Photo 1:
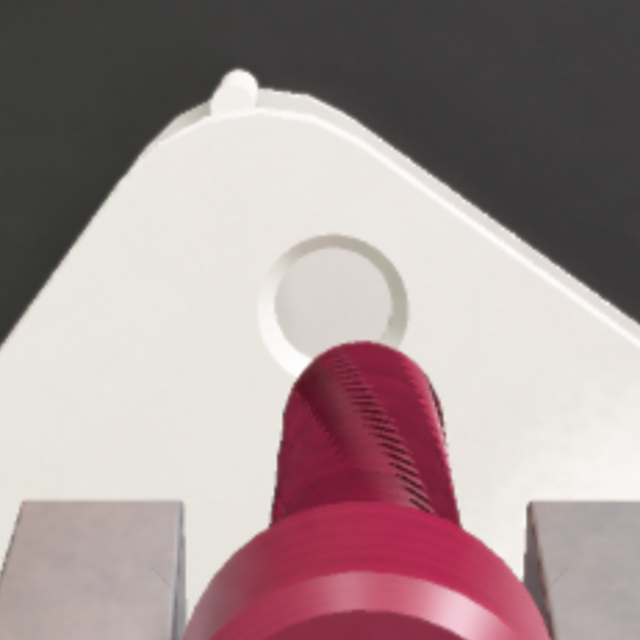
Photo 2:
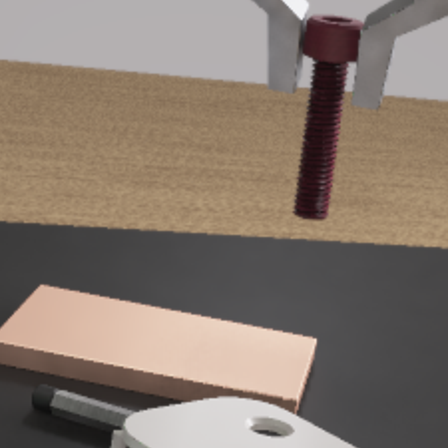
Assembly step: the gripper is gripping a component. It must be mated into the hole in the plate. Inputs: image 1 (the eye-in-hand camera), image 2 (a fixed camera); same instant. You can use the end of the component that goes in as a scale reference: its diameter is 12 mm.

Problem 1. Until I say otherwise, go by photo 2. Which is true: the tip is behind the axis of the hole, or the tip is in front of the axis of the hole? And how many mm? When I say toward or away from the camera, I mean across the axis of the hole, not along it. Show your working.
Tip at (310, 215), hole at (269, 426)
Gap along the axis ≈ 73.7 mm
Pushed straight in, it lands at (272, 422)
Its miss has a component of 4.9 px away from the viewer
Scale that way ≈ 1.06 px/mm
Offset = 4.9 / 1.06 = 4.6 mm
=> 4.6 mm behind
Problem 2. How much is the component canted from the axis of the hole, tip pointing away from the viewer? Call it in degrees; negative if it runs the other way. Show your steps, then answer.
If it were straight, the component would be seen about 76° from end-on
It's seen about 74° from end-on
Its rear end leans 76 - 74 = 2° toward the viewer, so its tip points away from the viewer
=> 2
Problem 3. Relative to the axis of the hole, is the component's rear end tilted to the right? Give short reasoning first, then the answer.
Tip at (310, 215)
50 mm back along its center line: (331, 61)
If it were straight, that would be at (337, 62)
The difference has a component of 6.9 px to the left
At about 3.18 px/mm, that's 6.9 / 3.18 = 2.2 mm
Its rear end leans asin(2.2 / 50) = 3° that way, so its tip points to the right
=> No
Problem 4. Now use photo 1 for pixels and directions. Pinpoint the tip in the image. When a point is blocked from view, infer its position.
(363, 416)
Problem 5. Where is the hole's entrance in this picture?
(333, 310)
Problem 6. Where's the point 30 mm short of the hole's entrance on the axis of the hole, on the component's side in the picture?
(341, 363)
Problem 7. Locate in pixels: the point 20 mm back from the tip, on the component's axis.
(364, 496)
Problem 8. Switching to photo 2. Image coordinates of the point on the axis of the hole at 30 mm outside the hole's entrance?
(284, 344)
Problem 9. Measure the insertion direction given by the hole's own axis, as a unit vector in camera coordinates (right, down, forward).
[-0.15, 0.92, 0.37]
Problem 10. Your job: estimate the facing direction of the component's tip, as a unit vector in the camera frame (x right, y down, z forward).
[-0.10, 0.91, 0.40]
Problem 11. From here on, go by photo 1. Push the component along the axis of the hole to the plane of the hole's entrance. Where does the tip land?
(335, 268)
